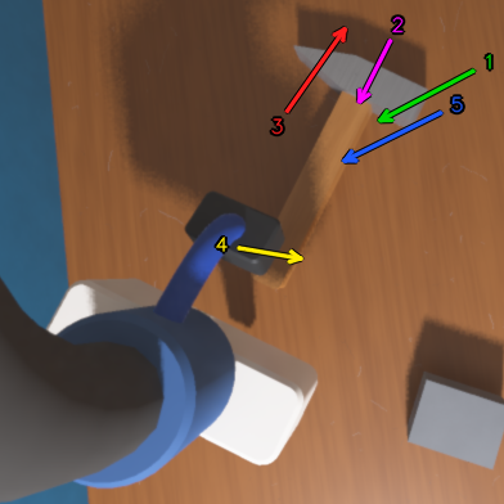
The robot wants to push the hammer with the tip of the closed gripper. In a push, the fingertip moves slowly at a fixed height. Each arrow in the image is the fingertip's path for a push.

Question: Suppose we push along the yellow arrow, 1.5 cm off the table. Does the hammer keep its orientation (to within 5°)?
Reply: No.
